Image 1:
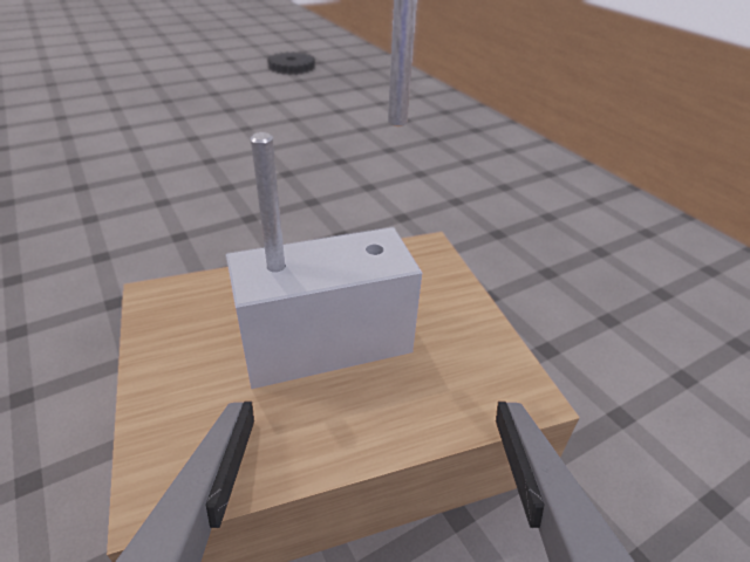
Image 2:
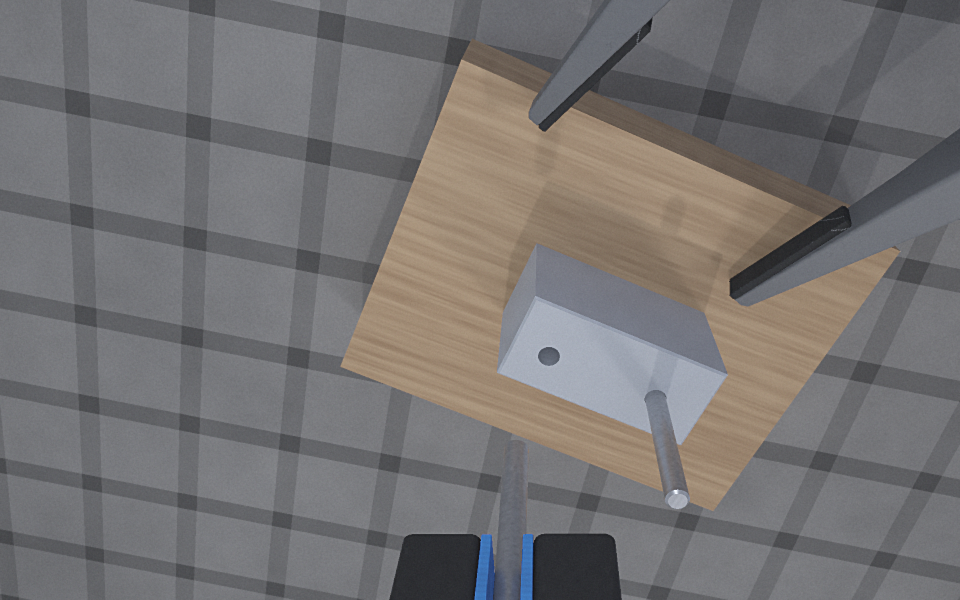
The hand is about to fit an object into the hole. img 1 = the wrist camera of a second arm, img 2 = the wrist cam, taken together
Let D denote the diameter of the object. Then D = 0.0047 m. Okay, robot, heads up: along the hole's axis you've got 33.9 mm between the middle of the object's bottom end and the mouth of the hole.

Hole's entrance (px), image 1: (374, 249)
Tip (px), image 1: (397, 123)
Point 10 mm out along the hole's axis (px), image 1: (376, 218)
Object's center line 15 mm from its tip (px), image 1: (401, 57)
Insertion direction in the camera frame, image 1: [-0.03, 0.77, 0.64]
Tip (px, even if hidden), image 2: (516, 448)
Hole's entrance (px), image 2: (548, 356)
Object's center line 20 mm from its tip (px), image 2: (512, 519)
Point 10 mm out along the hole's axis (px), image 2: (549, 379)
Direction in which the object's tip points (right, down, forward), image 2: [0.08, -0.44, 0.89]
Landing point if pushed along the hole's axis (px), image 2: (521, 358)
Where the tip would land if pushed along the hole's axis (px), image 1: (389, 239)

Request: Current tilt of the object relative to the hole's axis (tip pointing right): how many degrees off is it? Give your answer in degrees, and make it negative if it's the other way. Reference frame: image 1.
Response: 0

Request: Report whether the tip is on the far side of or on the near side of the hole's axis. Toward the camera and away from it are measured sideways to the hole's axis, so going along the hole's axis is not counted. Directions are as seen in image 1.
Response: Far side

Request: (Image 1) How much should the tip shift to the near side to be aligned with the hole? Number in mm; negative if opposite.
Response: +5.0

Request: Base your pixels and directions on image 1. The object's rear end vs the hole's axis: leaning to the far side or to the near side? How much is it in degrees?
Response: 0°
